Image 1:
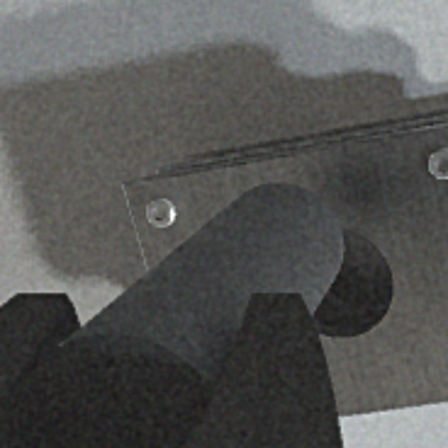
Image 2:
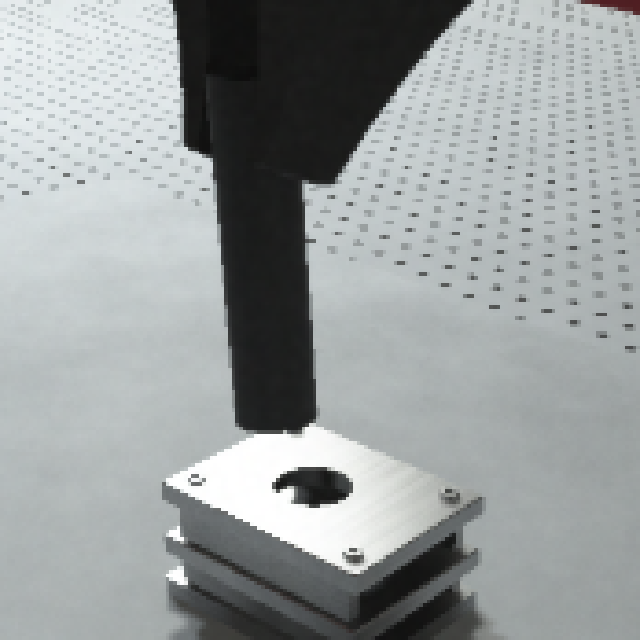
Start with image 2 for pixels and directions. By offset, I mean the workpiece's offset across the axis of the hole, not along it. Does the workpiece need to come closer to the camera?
No.

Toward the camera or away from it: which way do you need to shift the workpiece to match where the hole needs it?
Away

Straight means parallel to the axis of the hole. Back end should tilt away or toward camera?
toward

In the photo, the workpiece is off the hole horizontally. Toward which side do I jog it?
The right side

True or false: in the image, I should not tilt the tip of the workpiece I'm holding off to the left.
False

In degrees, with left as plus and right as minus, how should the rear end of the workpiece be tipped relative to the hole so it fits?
-4°

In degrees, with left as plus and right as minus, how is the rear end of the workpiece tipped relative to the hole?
+4°
